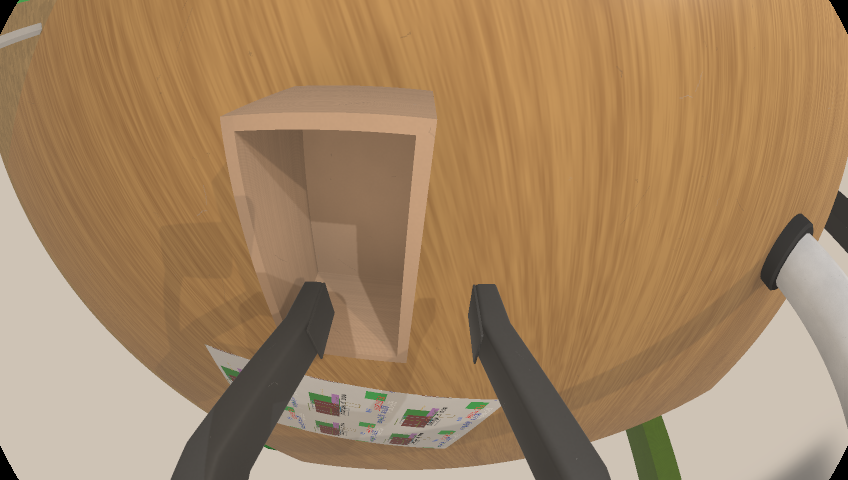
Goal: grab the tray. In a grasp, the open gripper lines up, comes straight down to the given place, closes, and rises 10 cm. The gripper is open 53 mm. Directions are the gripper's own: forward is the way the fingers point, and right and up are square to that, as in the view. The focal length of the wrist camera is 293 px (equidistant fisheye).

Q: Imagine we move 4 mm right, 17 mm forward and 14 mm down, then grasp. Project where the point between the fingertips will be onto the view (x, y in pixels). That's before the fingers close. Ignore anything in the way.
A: (411, 293)

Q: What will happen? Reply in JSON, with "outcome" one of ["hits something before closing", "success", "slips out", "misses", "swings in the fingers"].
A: {"outcome": "hits something before closing"}

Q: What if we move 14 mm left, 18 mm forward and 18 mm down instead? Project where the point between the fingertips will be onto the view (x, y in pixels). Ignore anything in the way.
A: (373, 297)

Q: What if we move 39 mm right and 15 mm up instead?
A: (510, 270)
